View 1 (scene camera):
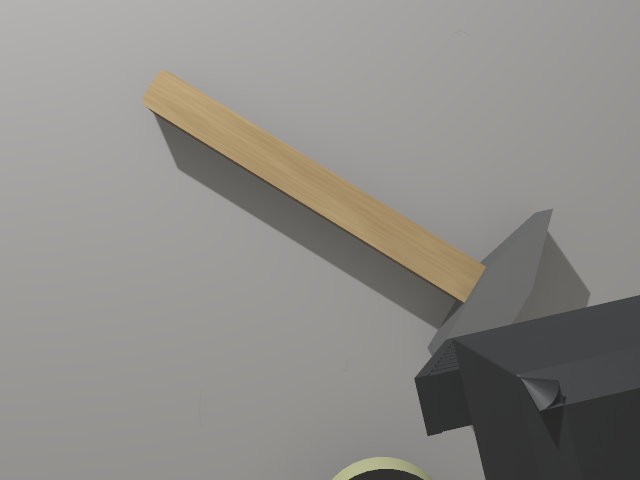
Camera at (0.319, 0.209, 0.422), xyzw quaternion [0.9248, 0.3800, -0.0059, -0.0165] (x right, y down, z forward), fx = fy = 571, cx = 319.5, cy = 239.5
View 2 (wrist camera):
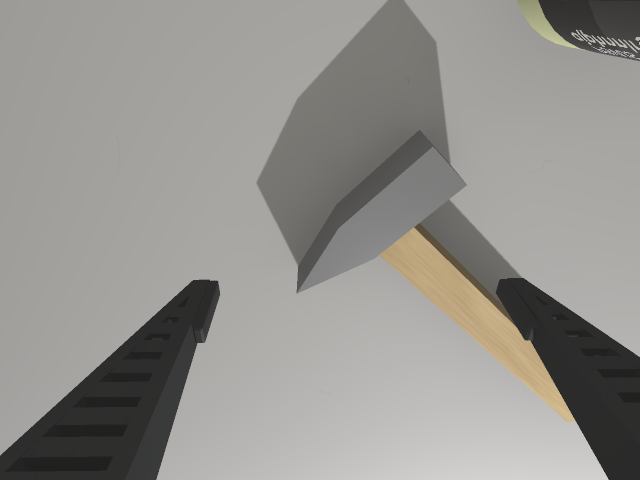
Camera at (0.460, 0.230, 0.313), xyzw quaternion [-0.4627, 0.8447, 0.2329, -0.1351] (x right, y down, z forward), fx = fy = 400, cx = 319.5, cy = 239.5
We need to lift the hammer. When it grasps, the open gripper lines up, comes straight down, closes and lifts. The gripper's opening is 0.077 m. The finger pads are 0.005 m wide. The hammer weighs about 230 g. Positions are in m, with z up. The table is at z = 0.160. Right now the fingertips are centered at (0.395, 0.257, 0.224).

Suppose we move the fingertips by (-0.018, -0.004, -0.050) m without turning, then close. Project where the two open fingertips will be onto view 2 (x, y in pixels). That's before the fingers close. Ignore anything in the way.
(281, 234) and (473, 233)

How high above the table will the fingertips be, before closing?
0.014 m

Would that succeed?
Yes

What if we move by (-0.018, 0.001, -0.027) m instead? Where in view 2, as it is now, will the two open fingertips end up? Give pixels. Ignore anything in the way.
(265, 275) and (481, 273)

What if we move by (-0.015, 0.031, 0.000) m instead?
(174, 362) and (419, 360)

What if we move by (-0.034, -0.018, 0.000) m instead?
(339, 336) and (592, 334)

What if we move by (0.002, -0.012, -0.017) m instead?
(257, 230) and (509, 229)
